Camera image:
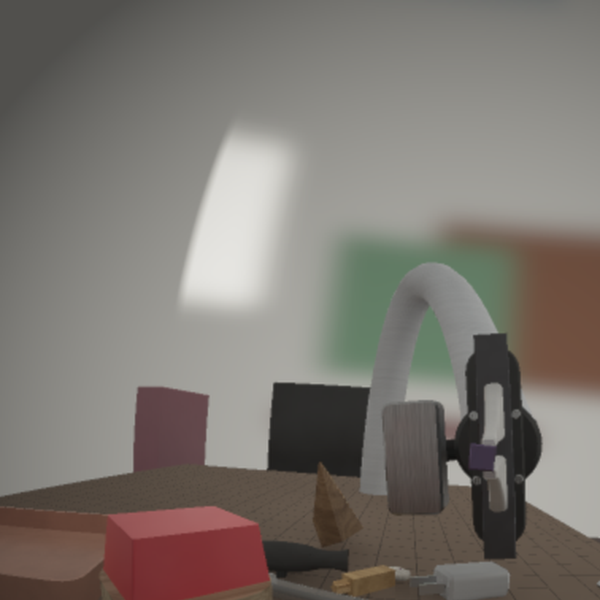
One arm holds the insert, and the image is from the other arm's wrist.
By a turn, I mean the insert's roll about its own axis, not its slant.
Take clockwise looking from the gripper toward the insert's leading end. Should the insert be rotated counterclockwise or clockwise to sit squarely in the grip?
Clockwise
